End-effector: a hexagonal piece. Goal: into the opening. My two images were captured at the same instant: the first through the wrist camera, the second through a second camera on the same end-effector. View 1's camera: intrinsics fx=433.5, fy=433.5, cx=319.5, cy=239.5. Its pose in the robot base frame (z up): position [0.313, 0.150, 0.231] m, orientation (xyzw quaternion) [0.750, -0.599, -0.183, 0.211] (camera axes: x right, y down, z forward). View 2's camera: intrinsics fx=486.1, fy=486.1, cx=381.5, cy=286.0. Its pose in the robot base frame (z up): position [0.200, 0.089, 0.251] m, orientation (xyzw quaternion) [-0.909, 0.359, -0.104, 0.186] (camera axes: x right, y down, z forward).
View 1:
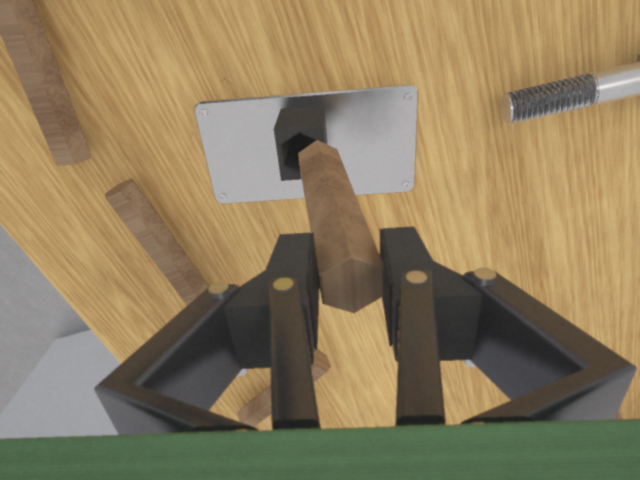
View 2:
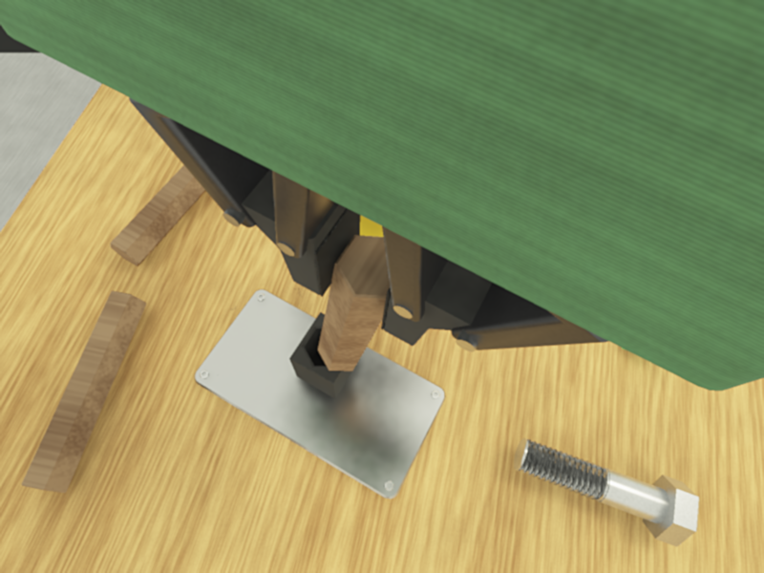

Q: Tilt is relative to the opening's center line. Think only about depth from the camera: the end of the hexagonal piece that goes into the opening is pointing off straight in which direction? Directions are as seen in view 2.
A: Away from the camera

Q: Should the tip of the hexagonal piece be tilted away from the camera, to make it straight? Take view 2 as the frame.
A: No
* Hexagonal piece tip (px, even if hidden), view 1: (318, 161)

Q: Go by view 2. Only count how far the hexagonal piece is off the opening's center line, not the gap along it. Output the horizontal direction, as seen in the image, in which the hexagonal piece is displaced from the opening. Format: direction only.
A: right
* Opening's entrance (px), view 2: (326, 346)
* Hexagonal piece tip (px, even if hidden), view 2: (341, 350)
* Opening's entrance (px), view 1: (301, 154)
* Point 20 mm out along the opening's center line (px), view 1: (298, 171)
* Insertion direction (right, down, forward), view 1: [0.02, -0.54, 0.84]
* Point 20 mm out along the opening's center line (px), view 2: (324, 332)

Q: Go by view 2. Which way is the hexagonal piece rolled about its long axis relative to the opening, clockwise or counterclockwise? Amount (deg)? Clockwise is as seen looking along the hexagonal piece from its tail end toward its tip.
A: 0°

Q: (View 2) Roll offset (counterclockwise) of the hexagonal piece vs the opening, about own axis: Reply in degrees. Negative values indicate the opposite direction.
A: 0
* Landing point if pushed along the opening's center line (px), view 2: (341, 356)
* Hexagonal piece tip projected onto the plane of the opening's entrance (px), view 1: (319, 154)

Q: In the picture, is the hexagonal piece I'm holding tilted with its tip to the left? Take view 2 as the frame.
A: Yes

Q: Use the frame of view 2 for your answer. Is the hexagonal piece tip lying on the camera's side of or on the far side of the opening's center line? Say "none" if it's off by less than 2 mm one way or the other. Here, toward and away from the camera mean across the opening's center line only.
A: Camera's side

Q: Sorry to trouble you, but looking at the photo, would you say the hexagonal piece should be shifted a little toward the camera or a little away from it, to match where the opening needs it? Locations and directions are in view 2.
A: away
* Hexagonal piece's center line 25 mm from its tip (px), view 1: (324, 183)
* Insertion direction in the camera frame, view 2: [-0.06, 0.41, 0.91]

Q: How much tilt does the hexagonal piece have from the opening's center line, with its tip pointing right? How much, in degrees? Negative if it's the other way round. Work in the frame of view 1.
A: -7

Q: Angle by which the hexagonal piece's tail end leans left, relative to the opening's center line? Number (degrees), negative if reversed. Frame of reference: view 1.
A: -7
